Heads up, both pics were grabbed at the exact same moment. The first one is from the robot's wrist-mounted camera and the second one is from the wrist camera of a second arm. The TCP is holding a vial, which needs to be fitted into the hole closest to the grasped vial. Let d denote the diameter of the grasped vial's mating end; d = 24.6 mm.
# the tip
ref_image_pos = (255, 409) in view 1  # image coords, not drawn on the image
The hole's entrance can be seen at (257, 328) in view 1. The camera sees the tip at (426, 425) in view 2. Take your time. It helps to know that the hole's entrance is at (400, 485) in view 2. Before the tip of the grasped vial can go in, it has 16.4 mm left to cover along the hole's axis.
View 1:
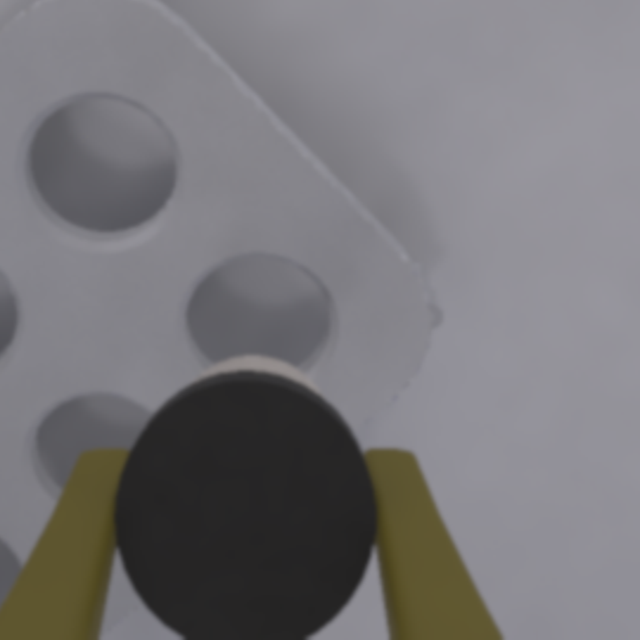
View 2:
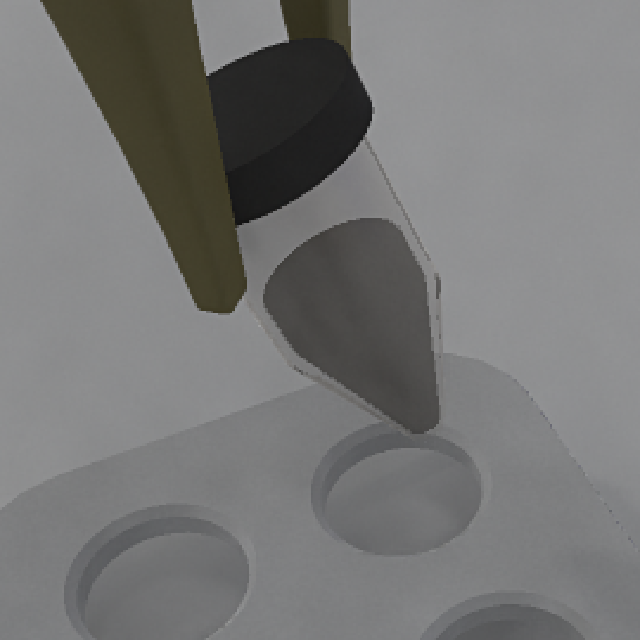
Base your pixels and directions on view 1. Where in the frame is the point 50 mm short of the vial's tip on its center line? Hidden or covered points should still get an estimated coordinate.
(246, 503)
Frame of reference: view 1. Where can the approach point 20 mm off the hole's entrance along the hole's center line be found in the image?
(257, 389)
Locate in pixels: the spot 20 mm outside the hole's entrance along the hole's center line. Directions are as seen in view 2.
(386, 399)
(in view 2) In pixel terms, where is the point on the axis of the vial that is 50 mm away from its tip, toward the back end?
(255, 139)
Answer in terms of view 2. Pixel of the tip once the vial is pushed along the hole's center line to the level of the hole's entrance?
(435, 494)
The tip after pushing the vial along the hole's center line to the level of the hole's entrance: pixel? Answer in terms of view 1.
(255, 358)
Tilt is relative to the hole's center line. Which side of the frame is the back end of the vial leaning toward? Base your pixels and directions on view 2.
Left
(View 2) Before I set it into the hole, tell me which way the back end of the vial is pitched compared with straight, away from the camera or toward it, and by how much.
Away from the camera by 8°
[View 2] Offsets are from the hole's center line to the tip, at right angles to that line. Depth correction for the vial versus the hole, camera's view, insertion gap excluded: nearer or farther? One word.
farther
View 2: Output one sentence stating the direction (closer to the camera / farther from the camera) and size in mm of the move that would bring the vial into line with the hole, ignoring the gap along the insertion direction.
Move it 3 mm farther from the camera.
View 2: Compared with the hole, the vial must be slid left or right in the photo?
Left
